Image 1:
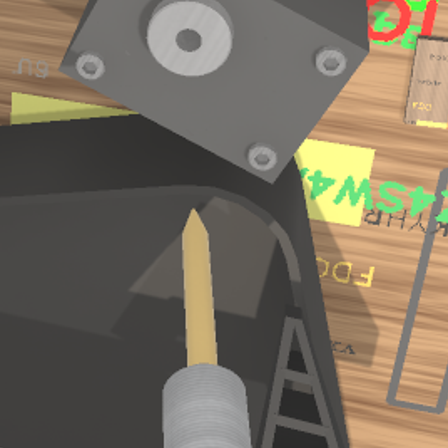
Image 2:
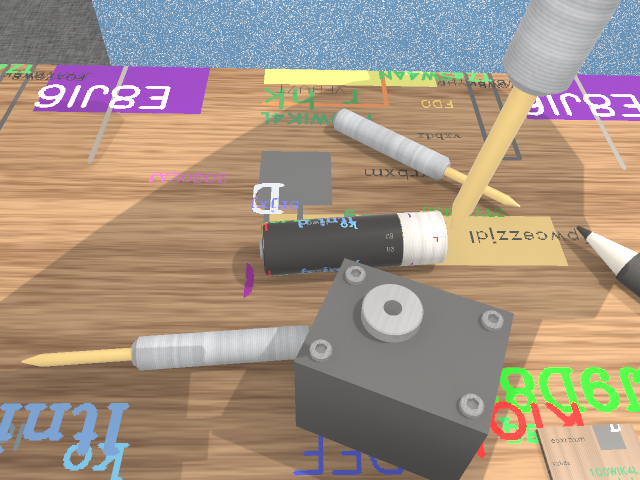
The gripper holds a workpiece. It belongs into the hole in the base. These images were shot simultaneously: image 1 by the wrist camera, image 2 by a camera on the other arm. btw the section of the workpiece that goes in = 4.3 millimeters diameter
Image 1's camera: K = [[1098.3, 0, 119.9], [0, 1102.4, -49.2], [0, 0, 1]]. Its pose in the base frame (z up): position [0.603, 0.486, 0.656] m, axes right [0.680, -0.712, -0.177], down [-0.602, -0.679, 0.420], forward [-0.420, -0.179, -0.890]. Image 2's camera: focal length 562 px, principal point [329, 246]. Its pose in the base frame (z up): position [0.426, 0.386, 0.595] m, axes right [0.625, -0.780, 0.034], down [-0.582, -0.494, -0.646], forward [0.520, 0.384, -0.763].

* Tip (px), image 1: [193, 210]
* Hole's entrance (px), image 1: [188, 40]
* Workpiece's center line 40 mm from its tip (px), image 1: [204, 402]
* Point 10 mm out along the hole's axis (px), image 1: [182, 66]
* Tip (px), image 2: [451, 228]
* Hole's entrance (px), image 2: [392, 307]
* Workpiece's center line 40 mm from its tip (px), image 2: [539, 64]
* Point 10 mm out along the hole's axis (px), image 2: [397, 286]
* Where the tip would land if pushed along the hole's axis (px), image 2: [420, 332]
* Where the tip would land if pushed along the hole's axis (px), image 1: [218, 79]
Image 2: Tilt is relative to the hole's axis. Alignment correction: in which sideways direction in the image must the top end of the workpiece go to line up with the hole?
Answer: Left
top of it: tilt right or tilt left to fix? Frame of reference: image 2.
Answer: left
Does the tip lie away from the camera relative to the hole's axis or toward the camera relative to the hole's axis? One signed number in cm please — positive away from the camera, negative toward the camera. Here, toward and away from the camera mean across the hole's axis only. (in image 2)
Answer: -0.55
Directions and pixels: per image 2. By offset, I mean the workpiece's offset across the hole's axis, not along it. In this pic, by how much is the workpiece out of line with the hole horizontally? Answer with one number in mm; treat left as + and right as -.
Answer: -8.9 mm
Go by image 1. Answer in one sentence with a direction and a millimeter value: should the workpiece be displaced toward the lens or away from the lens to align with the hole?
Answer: It should be displaced 7.4 mm toward the lens.
